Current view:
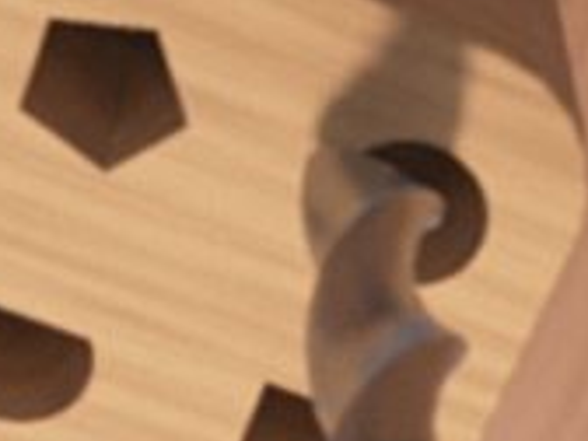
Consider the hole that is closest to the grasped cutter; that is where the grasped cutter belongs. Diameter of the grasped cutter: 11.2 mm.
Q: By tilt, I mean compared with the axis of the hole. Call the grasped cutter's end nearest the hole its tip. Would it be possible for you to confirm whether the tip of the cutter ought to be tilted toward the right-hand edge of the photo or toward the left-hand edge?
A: It ought to be tilted toward the right-hand edge.
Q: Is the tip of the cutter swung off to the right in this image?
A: No.
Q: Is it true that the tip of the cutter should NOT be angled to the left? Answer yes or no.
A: yes
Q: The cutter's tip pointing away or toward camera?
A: away
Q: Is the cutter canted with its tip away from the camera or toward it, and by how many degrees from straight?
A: Tip away from the camera, 3°
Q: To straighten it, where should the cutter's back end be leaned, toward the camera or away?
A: It should be leaned away from the camera.
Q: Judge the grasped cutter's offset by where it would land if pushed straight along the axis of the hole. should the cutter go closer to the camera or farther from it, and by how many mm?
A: farther from the camera, 3.1 mm
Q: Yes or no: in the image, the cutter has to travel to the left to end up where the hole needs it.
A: No
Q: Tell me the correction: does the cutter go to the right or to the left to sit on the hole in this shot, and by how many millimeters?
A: To the right, 3.1 millimeters
